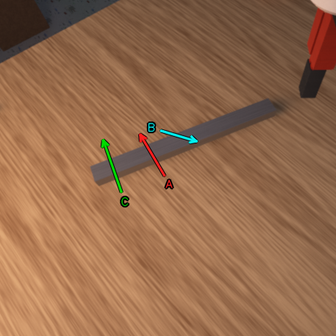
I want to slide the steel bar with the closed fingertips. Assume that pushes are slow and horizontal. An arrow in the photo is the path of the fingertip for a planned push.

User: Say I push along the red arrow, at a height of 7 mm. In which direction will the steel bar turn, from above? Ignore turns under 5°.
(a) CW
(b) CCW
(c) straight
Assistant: a
